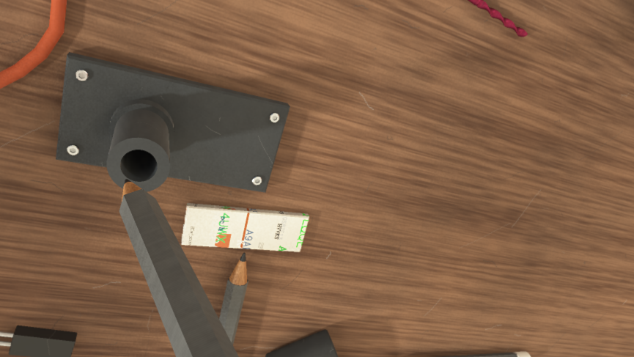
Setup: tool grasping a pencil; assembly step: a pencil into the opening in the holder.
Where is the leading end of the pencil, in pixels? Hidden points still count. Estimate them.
(126, 180)

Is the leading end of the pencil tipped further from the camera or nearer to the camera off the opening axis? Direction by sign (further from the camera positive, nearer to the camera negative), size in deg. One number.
0

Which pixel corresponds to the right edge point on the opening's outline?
(157, 168)

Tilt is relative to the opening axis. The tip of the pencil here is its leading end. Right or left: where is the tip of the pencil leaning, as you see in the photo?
left

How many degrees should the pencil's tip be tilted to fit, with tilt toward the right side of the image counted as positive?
14°

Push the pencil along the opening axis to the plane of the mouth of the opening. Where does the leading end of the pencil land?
(128, 165)

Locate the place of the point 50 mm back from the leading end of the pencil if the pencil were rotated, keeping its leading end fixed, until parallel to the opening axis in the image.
(111, 283)

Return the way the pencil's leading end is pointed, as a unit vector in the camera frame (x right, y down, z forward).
[-0.49, -0.46, 0.74]

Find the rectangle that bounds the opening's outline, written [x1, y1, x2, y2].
[120, 149, 157, 181]

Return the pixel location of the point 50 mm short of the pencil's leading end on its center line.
(173, 283)

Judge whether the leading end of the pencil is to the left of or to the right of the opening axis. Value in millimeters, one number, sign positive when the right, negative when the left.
-3

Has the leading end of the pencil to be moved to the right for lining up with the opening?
Yes

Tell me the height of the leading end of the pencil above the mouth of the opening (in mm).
12 mm

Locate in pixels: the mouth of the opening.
(138, 165)

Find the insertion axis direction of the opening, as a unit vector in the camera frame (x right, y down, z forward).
[-0.28, -0.44, 0.85]
